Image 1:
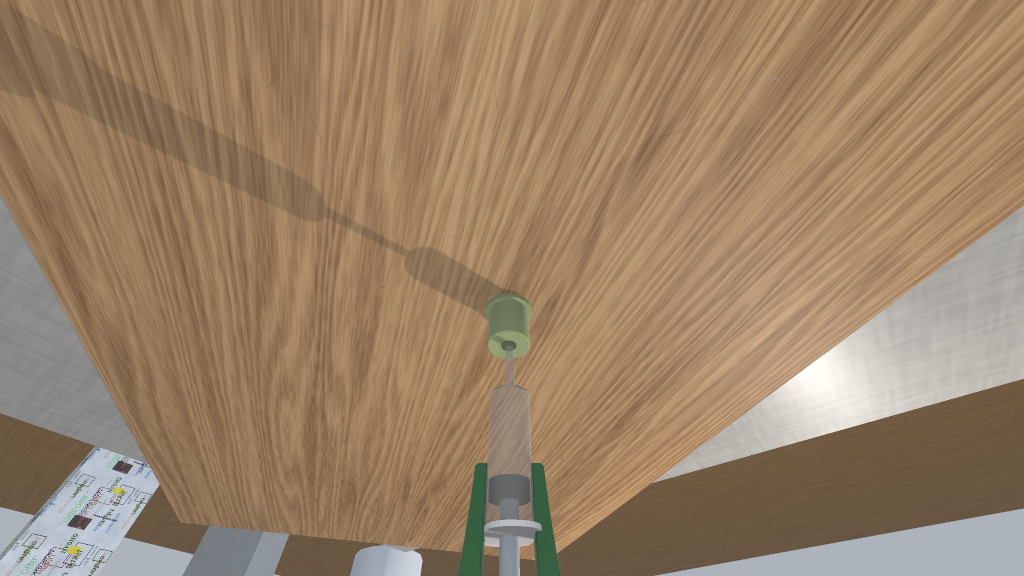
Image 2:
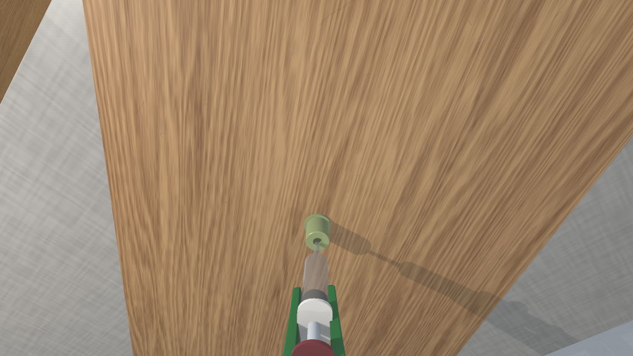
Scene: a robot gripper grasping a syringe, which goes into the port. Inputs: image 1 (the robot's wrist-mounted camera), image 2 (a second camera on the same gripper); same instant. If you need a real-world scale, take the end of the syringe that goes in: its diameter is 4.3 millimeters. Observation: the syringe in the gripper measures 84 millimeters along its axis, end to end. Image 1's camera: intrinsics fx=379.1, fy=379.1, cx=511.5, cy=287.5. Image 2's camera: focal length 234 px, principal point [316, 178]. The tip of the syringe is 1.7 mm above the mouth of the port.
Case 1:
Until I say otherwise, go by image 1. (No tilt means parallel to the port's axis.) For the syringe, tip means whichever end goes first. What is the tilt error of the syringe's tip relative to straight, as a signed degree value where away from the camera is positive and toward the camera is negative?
-7°
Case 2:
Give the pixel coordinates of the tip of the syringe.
[509, 348]
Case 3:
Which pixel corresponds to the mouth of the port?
[508, 345]
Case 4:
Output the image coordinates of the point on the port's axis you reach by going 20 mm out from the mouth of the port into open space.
[508, 384]
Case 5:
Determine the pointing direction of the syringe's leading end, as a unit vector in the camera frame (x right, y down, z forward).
[0.00, -0.72, 0.69]
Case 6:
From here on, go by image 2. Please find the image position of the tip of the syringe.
[316, 243]
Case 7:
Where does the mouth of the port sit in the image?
[317, 241]
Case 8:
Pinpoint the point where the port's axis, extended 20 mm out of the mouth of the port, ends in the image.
[317, 261]
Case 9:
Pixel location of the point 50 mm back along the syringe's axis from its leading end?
[315, 295]
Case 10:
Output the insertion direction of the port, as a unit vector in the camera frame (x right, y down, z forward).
[0.01, -0.41, 0.91]
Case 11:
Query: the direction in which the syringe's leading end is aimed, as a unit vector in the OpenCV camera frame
[0.02, -0.30, 0.95]
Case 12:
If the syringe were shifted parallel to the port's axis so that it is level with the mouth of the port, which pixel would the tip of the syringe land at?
[316, 242]
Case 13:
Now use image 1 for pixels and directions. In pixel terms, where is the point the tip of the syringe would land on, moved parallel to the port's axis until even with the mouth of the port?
[509, 345]
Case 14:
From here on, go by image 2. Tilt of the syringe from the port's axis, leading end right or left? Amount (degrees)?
Right, 1 degree
